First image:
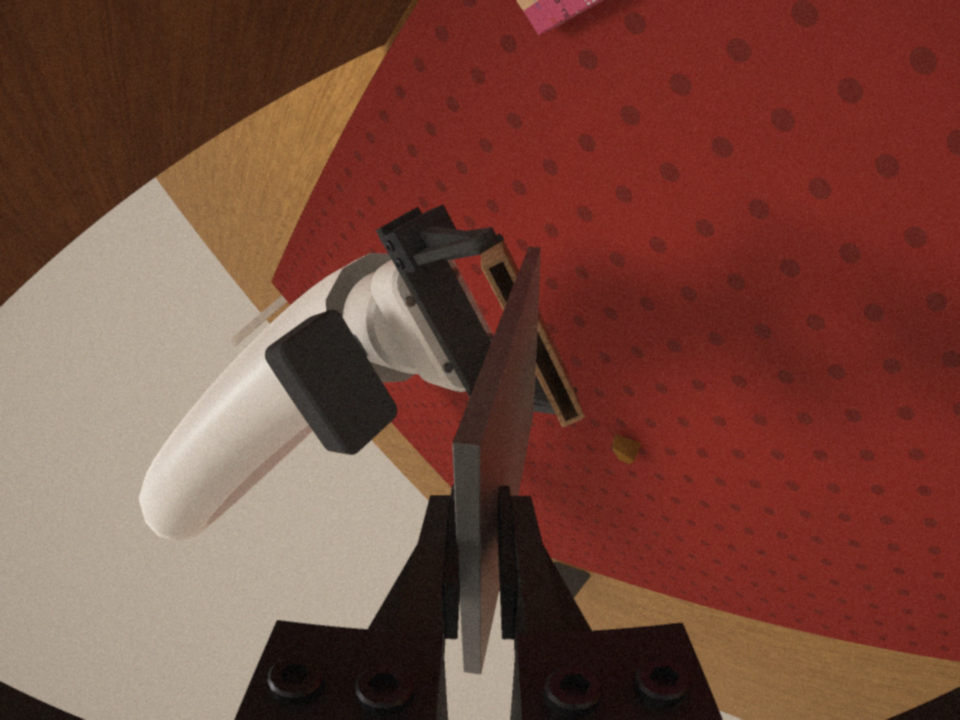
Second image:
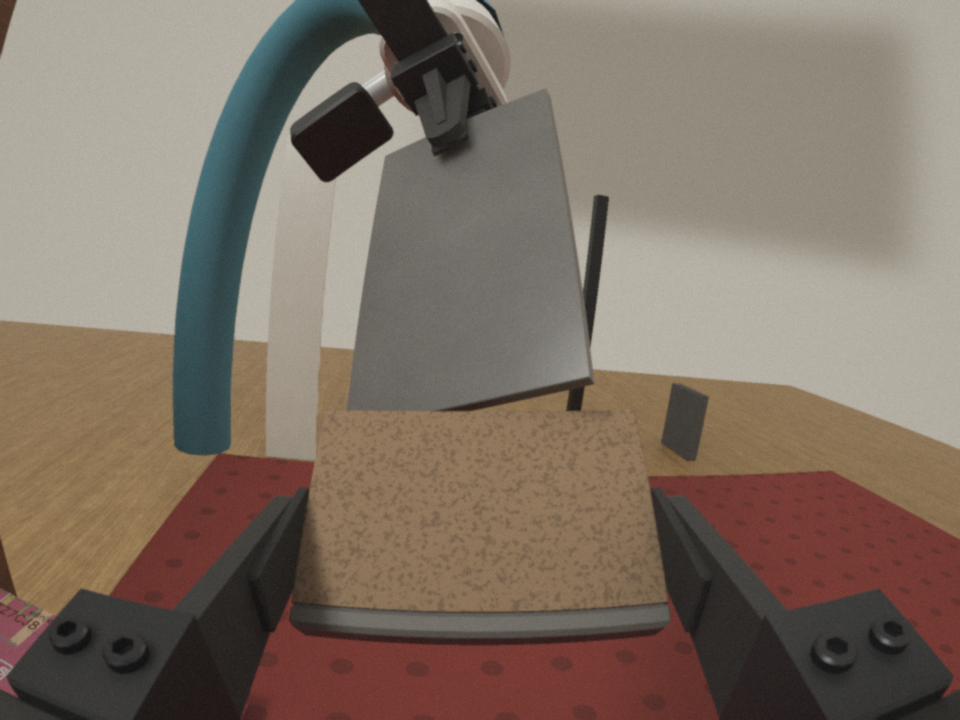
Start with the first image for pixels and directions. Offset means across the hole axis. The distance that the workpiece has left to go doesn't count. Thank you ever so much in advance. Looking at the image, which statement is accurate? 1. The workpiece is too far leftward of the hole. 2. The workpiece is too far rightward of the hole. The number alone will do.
1
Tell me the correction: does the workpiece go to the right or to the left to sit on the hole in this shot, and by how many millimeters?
To the right, 1 millimeter
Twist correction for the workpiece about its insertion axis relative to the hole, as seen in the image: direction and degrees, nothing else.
counterclockwise 27°
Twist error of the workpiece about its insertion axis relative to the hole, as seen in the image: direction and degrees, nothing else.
clockwise 27°
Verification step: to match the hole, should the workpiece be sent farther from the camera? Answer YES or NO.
YES
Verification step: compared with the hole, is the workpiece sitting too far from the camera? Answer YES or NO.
NO
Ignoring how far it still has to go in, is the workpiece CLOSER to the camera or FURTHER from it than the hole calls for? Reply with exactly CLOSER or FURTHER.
CLOSER
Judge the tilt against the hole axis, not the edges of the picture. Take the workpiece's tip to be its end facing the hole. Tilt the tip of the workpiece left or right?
Left
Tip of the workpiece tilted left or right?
Right
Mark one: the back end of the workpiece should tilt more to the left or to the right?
right
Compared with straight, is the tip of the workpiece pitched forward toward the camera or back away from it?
The tip is pitched forward toward the camera.
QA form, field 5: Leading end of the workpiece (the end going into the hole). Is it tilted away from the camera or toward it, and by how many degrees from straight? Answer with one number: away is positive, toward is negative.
-2°
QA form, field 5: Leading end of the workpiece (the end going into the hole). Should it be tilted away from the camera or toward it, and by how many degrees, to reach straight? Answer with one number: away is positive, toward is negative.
2°
